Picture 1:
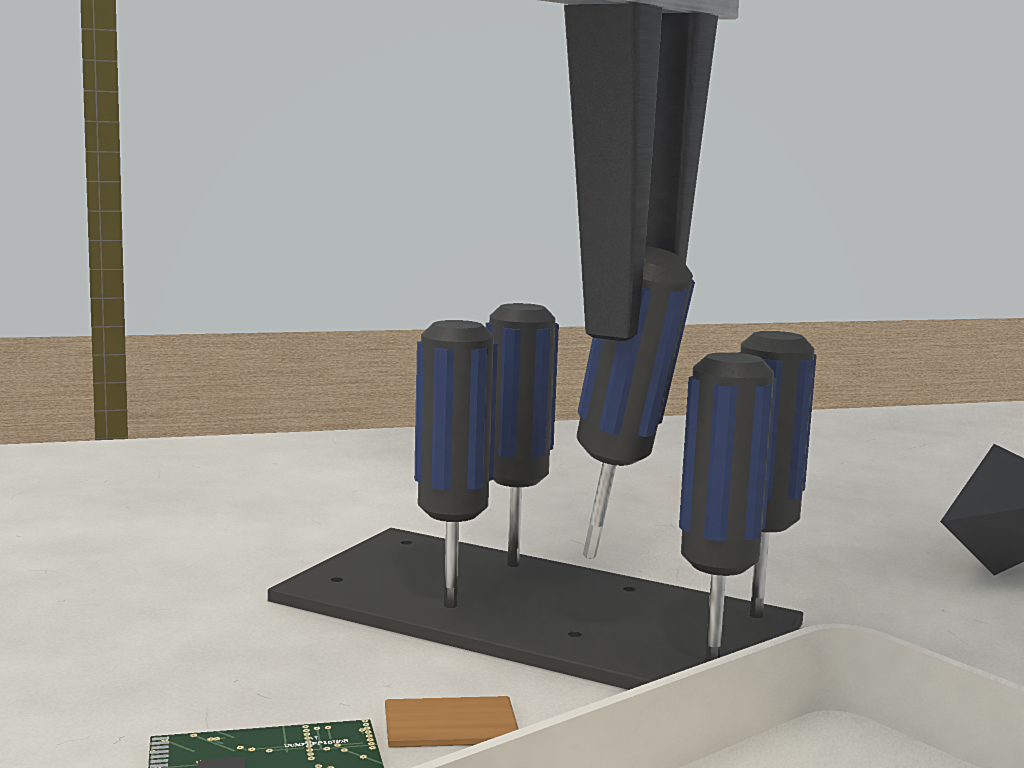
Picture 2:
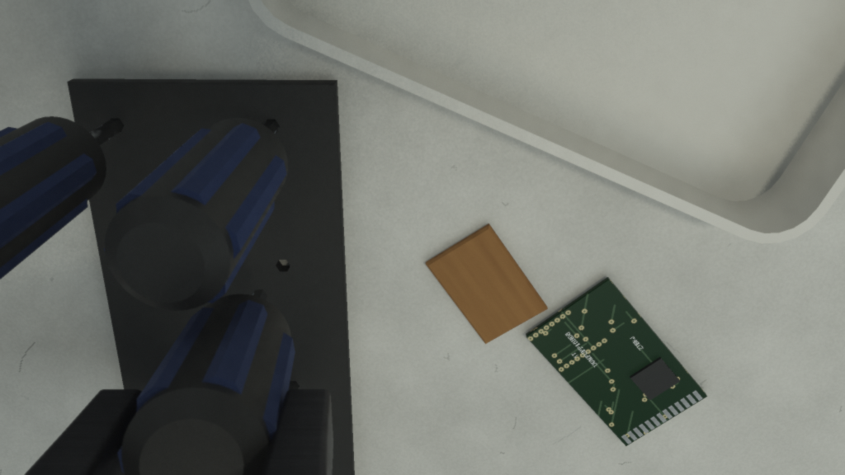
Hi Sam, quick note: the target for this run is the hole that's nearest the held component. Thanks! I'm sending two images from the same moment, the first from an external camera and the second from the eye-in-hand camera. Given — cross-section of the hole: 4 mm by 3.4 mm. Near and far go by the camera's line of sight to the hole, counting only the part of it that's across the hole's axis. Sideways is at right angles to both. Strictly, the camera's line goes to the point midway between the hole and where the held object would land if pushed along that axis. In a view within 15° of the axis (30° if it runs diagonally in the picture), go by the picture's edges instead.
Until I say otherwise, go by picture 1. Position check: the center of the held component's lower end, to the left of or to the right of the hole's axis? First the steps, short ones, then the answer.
Tip at (589, 556), hole at (574, 634)
Gap along the axis ≈ 21.9 mm
Pushed straight in, it lands at (585, 635)
Its miss has a component of 10.4 px right
Scale that way ≈ 3.81 px/mm
Offset = 10.4 / 3.81 = 2.7 mm
Answer: right

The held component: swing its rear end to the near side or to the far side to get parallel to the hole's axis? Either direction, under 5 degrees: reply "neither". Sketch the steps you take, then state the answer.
If it were straight, the held component would be seen about 71° from end-on
It's seen about 59° from end-on
Its rear end leans 71 - 59 = 12° to the near side, so its tip points to the far side
Answer: far side

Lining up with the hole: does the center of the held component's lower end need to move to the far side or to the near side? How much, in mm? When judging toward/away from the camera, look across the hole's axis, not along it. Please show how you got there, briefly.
Picture 1: tip at (589, 556), hole at (574, 634)
Picture 2: tip at (259, 295), hole at (283, 265)
Let g be the gap along the axis, d the offset away from picture 1's camera, and s the offset to the right in picture 1
s ≈ 2.7 mm
In picture 1 it looks 20.1 mm out along the axis: 0.92 g + 0.39 d = 20.1
In picture 2 it looks -2.0 mm across the axis (right is positive): -0.66 d - 0.75 s = -2.0
Solving: g = 21.9 mm, d = 0.0 mm
Answer: 0.0 mm

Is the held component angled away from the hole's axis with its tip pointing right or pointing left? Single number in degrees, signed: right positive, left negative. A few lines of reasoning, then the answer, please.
Tip at (589, 556)
50 mm back along its center line: (627, 382)
If it were straight, that would be at (598, 367)
The difference has a component of 28.8 px right
At about 4.06 px/mm, that's 28.8 / 4.06 = 7.1 mm
Its rear end leans asin(7.1 / 50) = 8° that way, so its tip points left
Answer: -8
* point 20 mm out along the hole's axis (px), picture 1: (578, 562)
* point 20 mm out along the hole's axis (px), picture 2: (266, 301)
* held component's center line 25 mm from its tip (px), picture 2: (246, 328)
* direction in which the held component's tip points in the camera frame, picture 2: [-0.10, -0.19, 0.98]
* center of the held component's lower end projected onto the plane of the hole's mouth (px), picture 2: (278, 256)

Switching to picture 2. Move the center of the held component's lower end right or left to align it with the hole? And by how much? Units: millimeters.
2.0 mm right
